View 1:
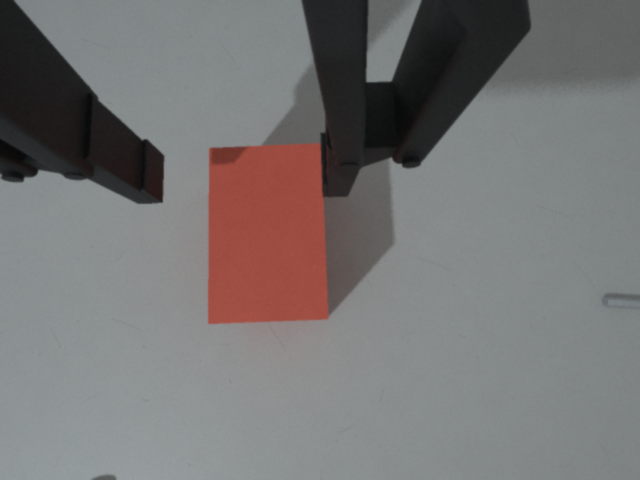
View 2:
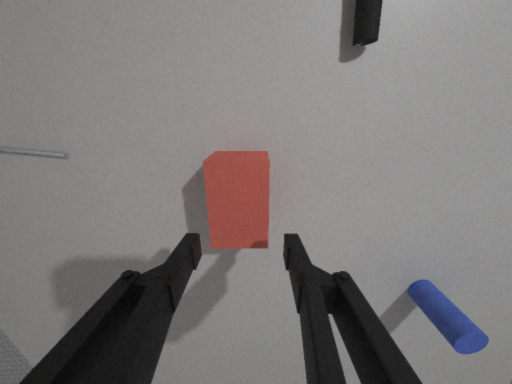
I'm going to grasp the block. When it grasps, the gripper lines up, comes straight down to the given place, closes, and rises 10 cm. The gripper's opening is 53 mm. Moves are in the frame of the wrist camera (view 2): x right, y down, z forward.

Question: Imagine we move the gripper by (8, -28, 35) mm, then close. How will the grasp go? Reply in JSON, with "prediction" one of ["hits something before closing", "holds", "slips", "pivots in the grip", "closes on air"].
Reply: {"prediction": "hits something before closing"}

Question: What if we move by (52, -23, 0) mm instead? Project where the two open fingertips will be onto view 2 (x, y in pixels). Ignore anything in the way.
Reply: (282, 207) and (365, 208)

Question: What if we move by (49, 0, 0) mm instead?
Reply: (276, 244) and (359, 244)
